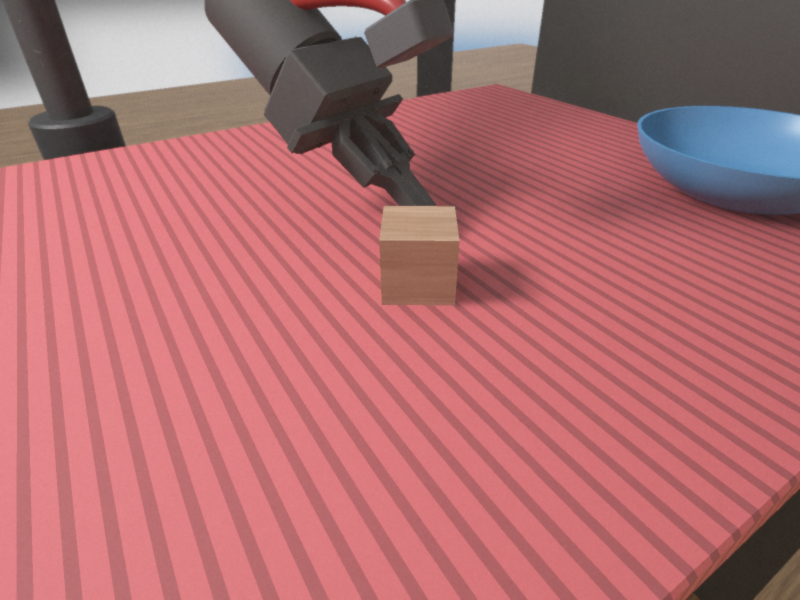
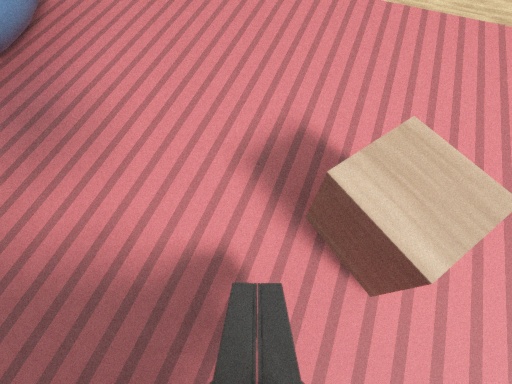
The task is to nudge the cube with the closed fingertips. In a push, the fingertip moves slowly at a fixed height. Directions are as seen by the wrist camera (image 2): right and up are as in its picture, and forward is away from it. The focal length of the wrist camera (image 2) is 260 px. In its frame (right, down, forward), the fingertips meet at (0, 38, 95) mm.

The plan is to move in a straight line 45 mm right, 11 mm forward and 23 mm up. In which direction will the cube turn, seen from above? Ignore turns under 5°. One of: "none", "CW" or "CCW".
none

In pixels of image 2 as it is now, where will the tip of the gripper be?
(365, 227)

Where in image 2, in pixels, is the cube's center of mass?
(391, 211)

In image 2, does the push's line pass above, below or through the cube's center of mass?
Through it
